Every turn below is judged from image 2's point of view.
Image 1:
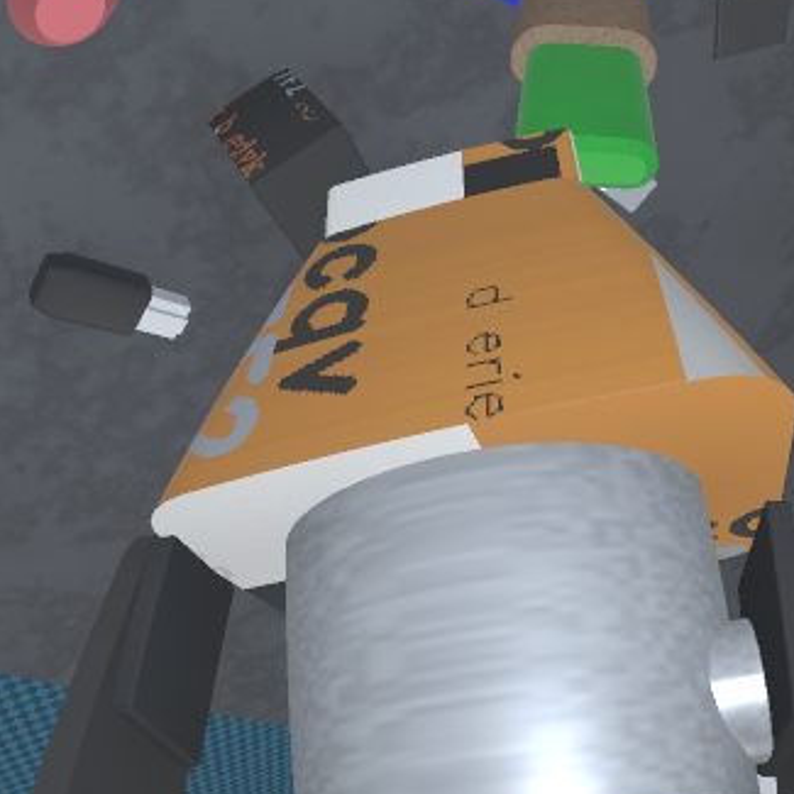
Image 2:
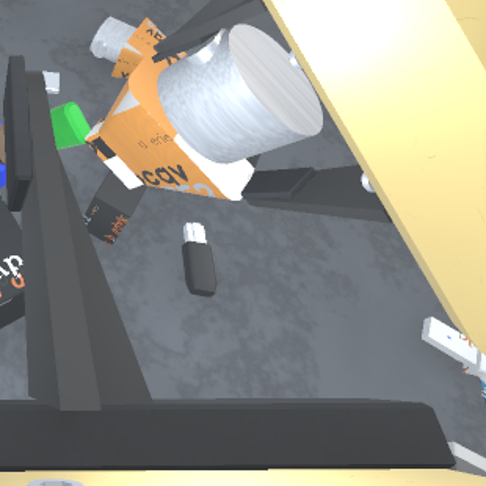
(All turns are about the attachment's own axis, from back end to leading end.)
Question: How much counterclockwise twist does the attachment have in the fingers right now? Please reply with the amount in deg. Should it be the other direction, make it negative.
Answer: +9
